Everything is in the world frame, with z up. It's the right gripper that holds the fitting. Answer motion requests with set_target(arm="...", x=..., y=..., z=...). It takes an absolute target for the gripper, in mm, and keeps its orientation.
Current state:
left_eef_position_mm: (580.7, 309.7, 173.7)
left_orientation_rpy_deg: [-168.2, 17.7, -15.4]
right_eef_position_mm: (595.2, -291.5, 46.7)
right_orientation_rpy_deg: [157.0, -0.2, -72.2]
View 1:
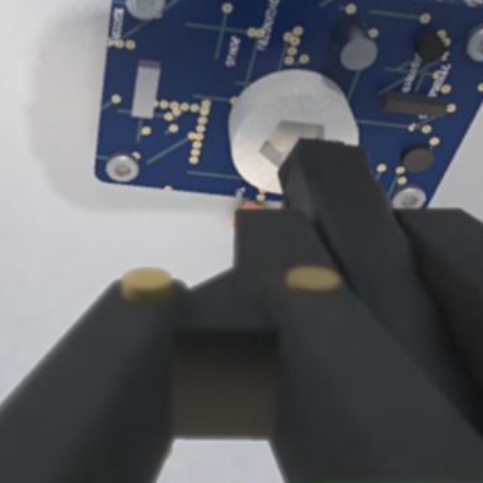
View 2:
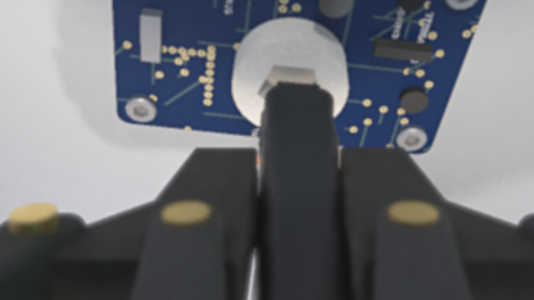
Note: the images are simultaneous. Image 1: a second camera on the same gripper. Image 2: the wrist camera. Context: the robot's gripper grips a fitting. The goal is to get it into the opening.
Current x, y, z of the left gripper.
(580.7, 309.7, 173.7)

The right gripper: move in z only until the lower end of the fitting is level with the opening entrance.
set_target(arm="right", x=595.2, y=-291.5, z=36.5)

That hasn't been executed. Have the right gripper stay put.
set_target(arm="right", x=595.2, y=-291.5, z=46.7)
